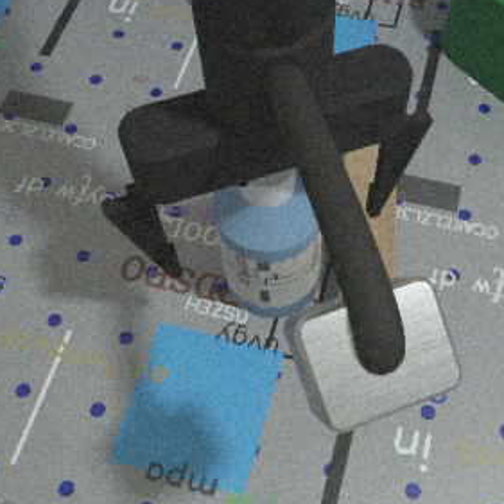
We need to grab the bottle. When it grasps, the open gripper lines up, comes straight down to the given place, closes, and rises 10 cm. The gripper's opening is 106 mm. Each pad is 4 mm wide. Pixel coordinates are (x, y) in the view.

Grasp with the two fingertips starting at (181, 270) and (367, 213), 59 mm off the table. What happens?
It's held firmly, and lifts cleanly.
